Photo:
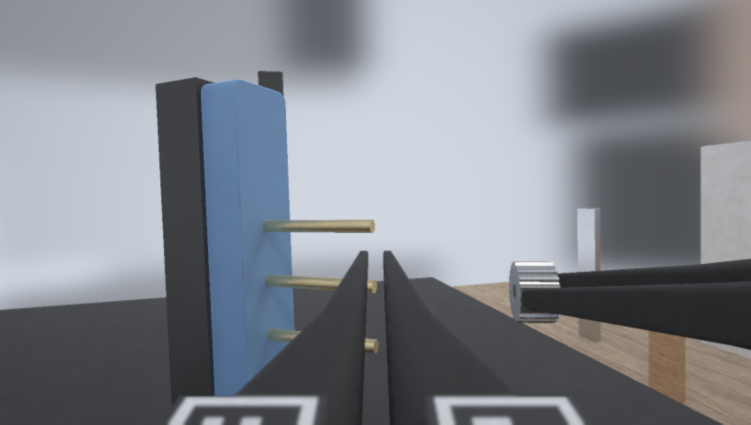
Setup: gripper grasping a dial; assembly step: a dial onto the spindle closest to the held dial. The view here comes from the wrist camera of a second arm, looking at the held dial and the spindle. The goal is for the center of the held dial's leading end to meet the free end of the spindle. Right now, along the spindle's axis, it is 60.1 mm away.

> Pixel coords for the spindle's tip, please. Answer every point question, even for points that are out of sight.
(374, 286)

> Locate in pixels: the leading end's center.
(514, 291)

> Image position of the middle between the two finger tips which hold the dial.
(525, 290)

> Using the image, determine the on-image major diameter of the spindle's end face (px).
13

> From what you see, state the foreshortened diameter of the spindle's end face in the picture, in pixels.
5

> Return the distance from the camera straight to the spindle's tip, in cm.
20.0 cm

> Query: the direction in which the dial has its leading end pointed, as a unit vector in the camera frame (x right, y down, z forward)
[-0.99, 0.01, 0.11]

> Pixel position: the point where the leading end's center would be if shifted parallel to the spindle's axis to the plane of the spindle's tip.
(374, 283)

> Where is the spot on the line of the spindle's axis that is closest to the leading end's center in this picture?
(514, 295)

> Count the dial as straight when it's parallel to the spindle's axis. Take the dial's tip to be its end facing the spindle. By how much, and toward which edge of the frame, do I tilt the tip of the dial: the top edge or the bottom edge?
3° toward the top edge

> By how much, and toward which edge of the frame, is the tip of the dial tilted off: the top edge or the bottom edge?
3° toward the bottom edge

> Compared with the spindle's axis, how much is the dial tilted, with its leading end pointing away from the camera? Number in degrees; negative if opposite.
-16

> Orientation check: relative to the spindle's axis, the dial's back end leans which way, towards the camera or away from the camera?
away

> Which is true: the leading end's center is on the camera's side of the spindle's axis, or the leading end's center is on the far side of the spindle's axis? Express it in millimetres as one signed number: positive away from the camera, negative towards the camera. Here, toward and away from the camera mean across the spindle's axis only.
-0.3
